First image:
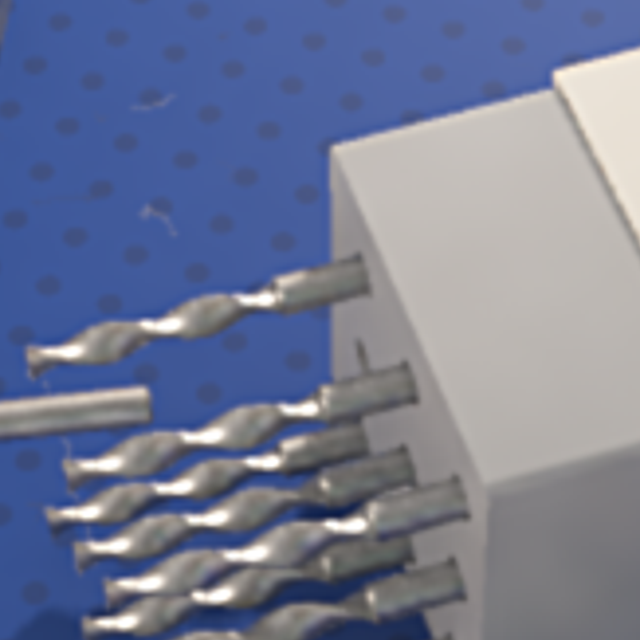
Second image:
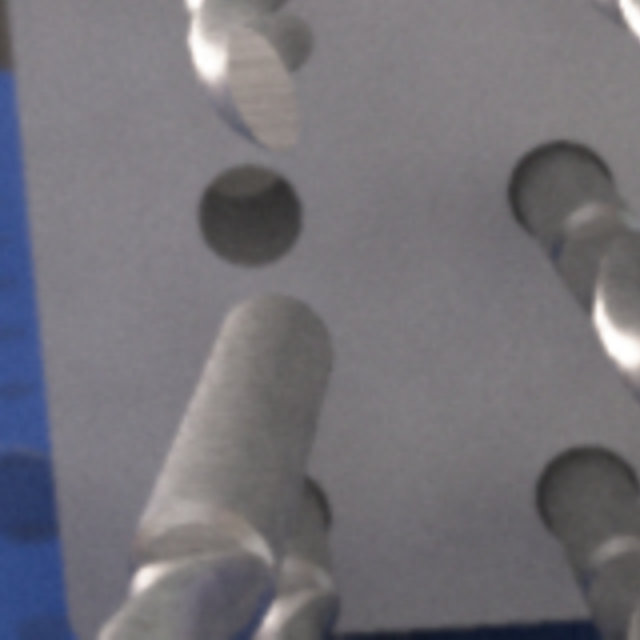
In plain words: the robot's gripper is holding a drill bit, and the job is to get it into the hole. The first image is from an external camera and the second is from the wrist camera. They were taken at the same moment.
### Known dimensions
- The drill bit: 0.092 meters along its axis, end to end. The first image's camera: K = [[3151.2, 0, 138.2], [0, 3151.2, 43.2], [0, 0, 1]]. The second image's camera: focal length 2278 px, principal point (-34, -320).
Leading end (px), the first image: (150, 405)
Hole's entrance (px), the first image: (363, 358)
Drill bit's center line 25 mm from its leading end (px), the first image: (26, 418)
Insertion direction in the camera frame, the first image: [0.96, -0.24, 0.15]
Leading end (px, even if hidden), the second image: (277, 347)
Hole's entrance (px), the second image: (250, 216)
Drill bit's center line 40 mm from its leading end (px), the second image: (202, 572)
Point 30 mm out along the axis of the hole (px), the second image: (268, 327)
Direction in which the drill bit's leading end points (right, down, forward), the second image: [0.23, -0.02, 0.97]
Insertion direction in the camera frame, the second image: [0.08, -0.05, 1.00]
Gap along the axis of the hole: 45.3 mm
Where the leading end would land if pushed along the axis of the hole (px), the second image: (247, 174)
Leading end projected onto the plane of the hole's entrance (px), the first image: (363, 347)
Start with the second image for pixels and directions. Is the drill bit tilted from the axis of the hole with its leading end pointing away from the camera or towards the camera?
Away
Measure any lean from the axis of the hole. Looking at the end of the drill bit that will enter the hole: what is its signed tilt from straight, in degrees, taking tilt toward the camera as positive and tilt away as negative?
-4°
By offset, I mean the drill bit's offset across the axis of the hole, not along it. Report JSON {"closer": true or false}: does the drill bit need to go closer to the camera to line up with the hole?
{"closer": false}
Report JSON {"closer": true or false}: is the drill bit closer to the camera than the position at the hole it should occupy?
{"closer": true}
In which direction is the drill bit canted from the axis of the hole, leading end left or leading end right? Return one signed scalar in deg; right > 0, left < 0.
+9
